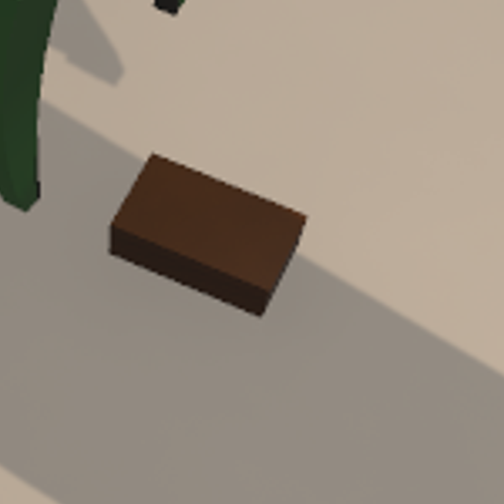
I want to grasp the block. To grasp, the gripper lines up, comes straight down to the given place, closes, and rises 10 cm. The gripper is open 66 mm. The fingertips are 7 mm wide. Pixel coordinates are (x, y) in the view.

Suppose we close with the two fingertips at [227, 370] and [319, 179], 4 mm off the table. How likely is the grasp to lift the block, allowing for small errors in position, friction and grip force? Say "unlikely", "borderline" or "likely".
likely
